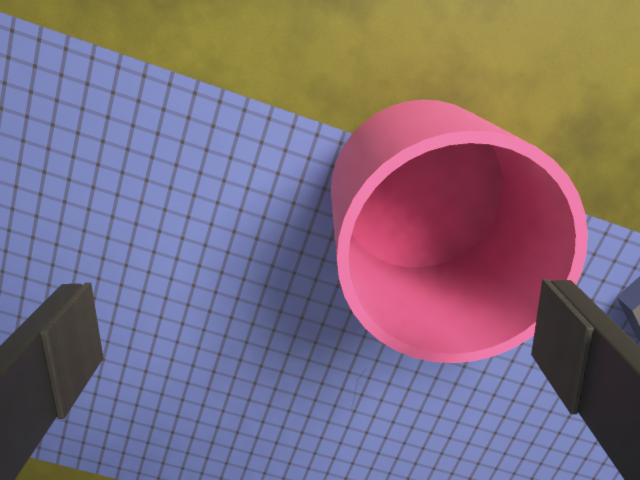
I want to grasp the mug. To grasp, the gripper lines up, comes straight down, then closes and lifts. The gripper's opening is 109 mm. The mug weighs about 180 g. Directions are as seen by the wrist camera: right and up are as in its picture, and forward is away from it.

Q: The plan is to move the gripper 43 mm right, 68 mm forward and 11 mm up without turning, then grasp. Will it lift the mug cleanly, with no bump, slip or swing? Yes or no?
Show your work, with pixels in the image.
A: Open fingertips: (288, 263) and (582, 261)
Their height above the table: 42 mm
Way in: clear.
The fingers overlap it by 33 mm from their tips.
Width at the pads: 74 mm
Once gripped, the pads press on it about 10° from head-on.
Weight: about 180 g
Center of mass: (444, 221), 13 mm horizontally from the middle of where it's gripped
The pads can hold that.
Answer: Yes

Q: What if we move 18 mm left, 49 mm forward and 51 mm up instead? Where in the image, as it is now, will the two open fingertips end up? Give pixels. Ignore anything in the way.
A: (103, 148) and (427, 146)

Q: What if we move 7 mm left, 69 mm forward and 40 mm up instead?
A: (152, 185) and (445, 183)

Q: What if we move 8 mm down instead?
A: (98, 354) and (535, 351)

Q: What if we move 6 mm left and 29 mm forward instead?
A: (118, 306) and (479, 304)

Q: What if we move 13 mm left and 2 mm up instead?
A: (47, 312) and (485, 309)

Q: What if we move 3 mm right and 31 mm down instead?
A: (110, 445) and (547, 441)

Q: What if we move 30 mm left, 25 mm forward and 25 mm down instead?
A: (27, 392) and (400, 389)

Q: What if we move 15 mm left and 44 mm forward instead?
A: (106, 301) and (439, 299)
